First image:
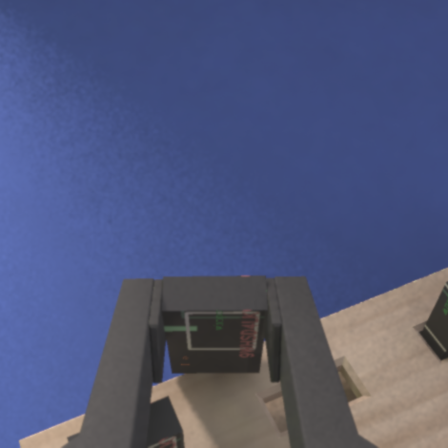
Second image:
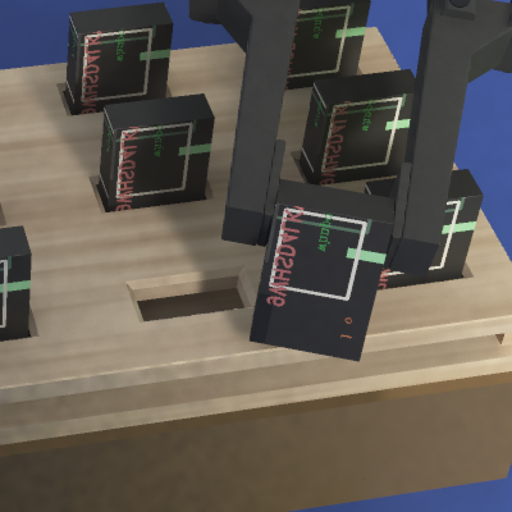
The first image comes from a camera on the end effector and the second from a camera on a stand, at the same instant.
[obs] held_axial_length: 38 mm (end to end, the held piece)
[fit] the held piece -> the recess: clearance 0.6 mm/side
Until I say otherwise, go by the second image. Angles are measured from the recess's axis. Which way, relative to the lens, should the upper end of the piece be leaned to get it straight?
Toward the lens
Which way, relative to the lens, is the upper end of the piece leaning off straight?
Away from the lens
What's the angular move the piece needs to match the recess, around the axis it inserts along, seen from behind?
24 degrees counterclockwise
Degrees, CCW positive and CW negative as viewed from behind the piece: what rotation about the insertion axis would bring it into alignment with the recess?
24°
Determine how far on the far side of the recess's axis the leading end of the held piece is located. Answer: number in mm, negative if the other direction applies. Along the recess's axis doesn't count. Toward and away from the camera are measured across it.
-10
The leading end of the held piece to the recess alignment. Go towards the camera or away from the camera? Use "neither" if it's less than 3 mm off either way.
away
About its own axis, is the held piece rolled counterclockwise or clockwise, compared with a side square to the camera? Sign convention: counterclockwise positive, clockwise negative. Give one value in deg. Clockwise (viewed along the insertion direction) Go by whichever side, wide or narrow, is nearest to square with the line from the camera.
4
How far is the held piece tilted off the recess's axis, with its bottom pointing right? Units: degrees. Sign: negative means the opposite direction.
-1
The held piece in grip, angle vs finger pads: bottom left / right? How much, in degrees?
0°
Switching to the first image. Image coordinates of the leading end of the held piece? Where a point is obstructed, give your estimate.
(215, 357)
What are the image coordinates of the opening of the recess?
(313, 395)
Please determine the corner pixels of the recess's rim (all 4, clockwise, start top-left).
(262, 396), (343, 362), (363, 393), (281, 430)
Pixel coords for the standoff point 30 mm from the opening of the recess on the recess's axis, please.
(329, 337)
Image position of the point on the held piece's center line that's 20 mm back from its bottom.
(214, 327)
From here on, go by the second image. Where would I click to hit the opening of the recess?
(192, 293)
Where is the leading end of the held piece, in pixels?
(305, 338)
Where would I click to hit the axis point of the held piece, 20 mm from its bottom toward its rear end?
(320, 268)
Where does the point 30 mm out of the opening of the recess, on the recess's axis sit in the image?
(205, 197)
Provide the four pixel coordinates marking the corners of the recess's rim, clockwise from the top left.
(133, 285), (239, 271), (252, 302), (144, 317)
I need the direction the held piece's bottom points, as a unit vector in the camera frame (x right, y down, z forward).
[-0.05, 0.79, 0.61]
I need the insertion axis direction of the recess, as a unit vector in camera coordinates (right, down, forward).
[-0.01, 0.73, 0.69]
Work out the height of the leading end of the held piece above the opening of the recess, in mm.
2
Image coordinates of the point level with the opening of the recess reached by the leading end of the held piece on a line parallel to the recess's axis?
(304, 344)
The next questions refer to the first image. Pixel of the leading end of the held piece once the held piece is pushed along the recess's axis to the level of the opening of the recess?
(215, 361)
